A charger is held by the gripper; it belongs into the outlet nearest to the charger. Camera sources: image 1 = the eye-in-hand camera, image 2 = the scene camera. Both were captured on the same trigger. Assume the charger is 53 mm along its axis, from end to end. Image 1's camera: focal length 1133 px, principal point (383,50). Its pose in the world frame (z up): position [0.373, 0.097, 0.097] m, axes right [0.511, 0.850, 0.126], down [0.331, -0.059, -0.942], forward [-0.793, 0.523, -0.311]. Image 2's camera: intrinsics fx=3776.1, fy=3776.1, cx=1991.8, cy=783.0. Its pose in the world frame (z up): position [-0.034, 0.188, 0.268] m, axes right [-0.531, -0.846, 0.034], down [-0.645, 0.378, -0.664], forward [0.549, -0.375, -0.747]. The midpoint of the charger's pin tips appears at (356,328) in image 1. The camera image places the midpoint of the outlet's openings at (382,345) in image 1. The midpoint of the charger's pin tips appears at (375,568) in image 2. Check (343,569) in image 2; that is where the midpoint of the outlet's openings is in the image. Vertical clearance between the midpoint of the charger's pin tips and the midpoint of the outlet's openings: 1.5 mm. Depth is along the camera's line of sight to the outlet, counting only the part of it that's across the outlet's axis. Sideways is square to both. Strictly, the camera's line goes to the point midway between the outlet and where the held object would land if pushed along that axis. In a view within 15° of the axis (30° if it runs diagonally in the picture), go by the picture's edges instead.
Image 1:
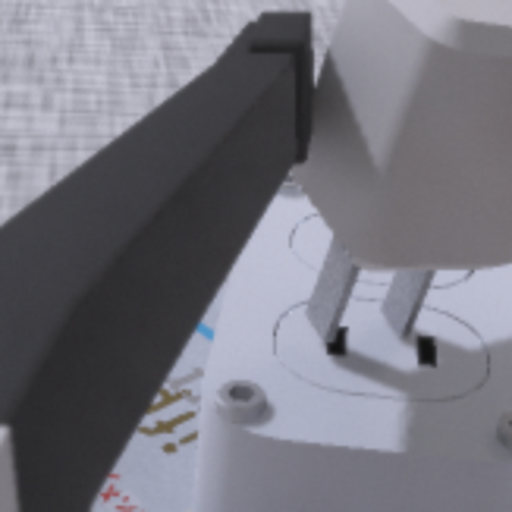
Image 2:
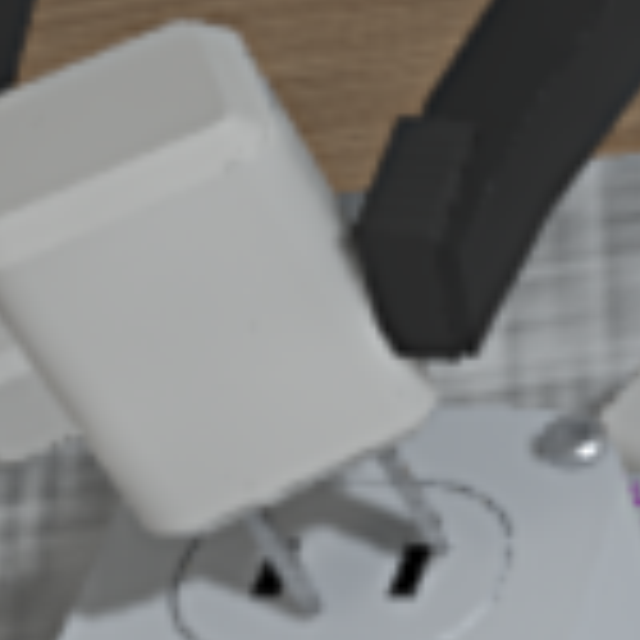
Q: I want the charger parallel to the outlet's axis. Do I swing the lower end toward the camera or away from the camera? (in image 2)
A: away
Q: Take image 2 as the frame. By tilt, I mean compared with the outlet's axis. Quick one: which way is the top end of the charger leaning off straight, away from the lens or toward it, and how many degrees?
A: Away from the lens, 8°
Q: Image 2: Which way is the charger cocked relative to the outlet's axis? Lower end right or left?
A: right
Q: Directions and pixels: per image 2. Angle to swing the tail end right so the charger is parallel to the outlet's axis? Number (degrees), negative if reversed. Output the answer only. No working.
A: 9
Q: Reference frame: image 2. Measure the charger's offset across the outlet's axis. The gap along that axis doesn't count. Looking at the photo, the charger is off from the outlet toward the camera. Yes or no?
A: Yes
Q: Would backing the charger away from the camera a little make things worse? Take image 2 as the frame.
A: No
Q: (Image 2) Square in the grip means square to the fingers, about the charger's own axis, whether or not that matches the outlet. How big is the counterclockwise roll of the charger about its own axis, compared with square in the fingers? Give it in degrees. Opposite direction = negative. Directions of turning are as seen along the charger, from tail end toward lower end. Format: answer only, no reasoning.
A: 29
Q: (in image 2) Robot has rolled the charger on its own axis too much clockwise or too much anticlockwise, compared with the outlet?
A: anticlockwise
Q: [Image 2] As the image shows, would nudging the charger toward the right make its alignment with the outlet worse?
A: Yes
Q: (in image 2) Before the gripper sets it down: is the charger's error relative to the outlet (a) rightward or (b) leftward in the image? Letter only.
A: a
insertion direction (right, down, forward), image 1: [-0.13, 0.94, 0.31]
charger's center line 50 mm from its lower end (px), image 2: (101,143)
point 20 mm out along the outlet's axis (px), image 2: (279,415)
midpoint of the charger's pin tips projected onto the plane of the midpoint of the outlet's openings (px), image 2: (380,579)
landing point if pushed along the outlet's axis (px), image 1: (355,337)
